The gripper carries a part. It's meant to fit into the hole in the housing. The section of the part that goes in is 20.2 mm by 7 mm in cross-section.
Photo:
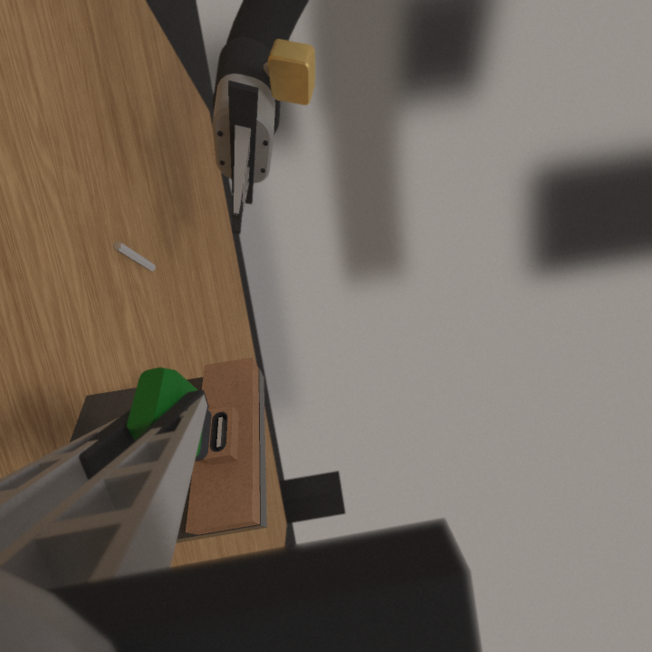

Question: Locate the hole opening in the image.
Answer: (219, 431)
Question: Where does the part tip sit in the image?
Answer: (201, 434)
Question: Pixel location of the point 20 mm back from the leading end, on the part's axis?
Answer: (174, 415)
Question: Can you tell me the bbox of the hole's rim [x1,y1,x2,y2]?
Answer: [211, 413, 226, 450]
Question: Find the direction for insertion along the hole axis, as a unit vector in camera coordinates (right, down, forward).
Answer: [0.08, 0.60, 0.79]
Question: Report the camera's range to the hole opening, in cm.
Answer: 18.6 cm
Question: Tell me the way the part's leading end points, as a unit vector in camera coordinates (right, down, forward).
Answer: [0.16, 0.60, 0.78]
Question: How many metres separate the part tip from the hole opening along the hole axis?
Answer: 0.0443 m
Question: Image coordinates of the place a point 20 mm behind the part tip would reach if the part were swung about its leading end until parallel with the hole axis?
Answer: (178, 415)
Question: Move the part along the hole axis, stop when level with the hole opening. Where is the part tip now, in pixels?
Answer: (235, 463)
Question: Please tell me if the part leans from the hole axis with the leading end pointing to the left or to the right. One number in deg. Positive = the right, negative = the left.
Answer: 5
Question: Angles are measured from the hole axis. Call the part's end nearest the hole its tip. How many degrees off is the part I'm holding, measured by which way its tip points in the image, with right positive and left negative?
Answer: 5°
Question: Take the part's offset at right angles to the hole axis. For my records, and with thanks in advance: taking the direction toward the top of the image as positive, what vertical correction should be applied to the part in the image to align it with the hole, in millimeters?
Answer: +16.8 mm
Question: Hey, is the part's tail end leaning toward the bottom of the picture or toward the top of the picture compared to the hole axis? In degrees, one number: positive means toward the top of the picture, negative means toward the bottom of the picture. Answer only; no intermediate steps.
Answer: 0
